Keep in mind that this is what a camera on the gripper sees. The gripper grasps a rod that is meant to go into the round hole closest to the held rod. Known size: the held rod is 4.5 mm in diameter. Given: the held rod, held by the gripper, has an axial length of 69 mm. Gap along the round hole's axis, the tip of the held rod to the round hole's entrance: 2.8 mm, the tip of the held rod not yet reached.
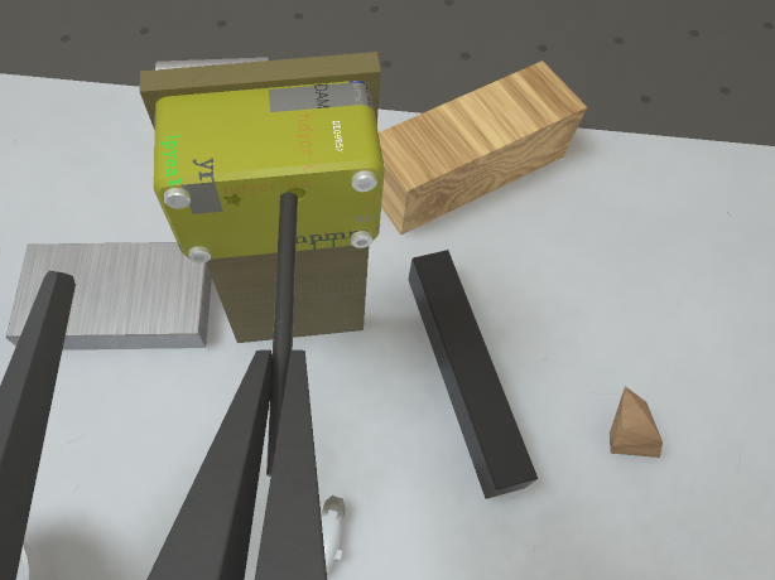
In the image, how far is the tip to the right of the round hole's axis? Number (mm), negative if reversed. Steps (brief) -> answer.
Tip at x=288, y=197, round hole at x=295, y=194
Gap along the axis ≈ 2.8 mm
Pushed straight in, it lands at x=288, y=188
Its miss has a component of 7.2 px to the left
Scale that way ≈ 3.92 px/mm
Offset = 7.2 / 3.92 = 1.8 mm
Final answer: -1.8

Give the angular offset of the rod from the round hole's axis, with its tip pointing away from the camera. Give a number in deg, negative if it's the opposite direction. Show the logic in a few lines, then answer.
Tip at x=288, y=197
50 mm back along its center line: x=280, y=386
If it were straight, that would be at x=306, y=383
The difference has a component of 1.8 px further from the camera
At about 1.58 px/mm, that's 1.8 / 1.58 = 1.1 mm
Its back end leans asin(1.1 / 50) = 1° that way, so its tip points nearer to the camera
Final answer: -1

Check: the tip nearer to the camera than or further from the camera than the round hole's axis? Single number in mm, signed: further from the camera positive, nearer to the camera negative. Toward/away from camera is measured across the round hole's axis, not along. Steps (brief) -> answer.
Tip at x=288, y=197, round hole at x=295, y=194
Gap along the axis ≈ 2.8 mm
Pushed straight in, it lands at x=288, y=188
Its miss has a component of 6.3 px nearer to the camera
Scale that way ≈ 2.44 px/mm
Offset = 6.3 / 2.44 = 2.6 mm
Final answer: -2.6
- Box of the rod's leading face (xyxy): [280, 192, 297, 202]
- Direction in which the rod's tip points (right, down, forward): [0.00, -0.91, 0.40]
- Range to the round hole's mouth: 16.5 cm
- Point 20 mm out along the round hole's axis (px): x=302, y=260
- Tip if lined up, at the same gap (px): x=296, y=203
